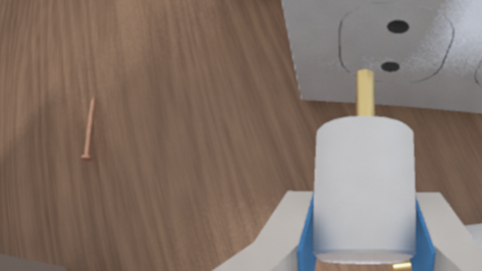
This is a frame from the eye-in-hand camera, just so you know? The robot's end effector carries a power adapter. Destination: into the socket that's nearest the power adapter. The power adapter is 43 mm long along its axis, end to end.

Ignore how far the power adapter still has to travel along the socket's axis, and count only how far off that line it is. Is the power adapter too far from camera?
Yes
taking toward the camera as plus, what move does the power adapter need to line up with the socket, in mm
+2.0 mm
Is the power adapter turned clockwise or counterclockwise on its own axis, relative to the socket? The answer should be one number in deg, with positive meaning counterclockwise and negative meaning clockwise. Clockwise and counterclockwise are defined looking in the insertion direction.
2
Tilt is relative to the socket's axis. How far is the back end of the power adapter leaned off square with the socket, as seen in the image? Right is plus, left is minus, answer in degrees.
3°
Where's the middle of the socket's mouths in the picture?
(394, 48)
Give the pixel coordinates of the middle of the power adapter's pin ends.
(364, 90)
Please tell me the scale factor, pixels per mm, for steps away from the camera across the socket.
2.1
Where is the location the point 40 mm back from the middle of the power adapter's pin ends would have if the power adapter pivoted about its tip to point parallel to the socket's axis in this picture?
(355, 244)
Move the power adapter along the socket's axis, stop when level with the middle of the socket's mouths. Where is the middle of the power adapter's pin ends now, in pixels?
(366, 51)
